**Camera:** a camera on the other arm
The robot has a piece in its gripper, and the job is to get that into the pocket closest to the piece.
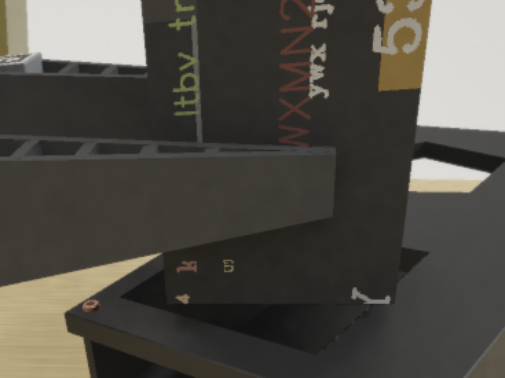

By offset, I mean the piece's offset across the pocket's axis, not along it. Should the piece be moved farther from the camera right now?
No
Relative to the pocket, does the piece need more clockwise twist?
Yes.
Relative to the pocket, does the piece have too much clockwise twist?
No.
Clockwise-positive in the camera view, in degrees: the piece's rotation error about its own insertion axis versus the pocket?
-29°
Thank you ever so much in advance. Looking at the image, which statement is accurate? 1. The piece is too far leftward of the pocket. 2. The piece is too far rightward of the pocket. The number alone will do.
2
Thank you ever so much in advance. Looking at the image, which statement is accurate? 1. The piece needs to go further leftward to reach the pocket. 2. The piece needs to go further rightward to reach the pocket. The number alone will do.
1
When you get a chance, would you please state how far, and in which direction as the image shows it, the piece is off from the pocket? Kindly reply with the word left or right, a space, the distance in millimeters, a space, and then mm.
right 2.1 mm
